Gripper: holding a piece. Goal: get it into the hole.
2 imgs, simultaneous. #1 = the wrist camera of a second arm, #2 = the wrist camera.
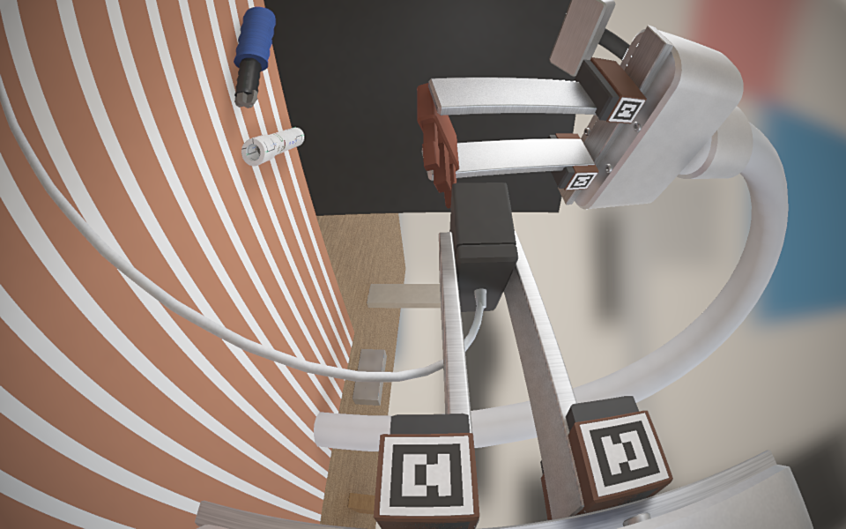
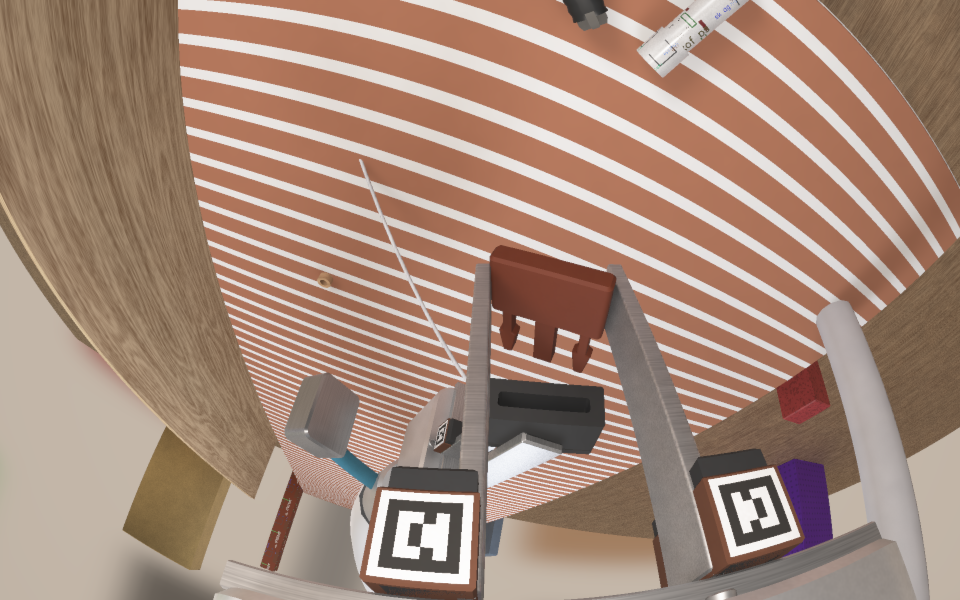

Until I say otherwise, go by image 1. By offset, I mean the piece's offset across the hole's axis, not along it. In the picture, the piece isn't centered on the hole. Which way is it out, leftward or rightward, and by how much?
Leftward, 11.3 mm
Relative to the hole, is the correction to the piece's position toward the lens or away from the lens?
Away from the lens
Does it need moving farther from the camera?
Yes.
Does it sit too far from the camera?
No.
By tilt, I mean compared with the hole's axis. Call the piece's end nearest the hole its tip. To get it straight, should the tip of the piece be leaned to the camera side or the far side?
Lean it 2° to the camera side.
